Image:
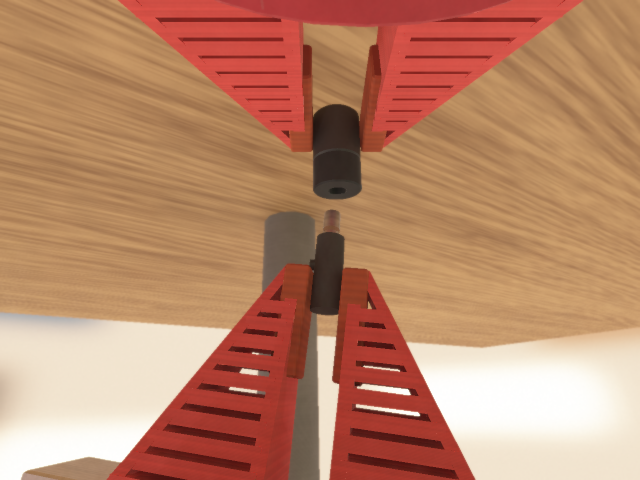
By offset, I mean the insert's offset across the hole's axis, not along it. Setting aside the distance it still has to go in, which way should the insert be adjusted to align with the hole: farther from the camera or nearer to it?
Nearer
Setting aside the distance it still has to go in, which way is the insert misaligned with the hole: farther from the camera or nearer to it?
Farther
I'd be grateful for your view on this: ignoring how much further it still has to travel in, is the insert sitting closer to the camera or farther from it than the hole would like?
farther
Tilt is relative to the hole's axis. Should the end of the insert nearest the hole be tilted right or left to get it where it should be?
left
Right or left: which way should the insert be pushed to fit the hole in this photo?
It should be pushed to the right.
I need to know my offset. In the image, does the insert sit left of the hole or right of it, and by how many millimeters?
Left of it, 2 mm
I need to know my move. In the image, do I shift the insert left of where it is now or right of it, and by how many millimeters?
Right of it, 2 mm
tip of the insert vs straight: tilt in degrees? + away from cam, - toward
+10°
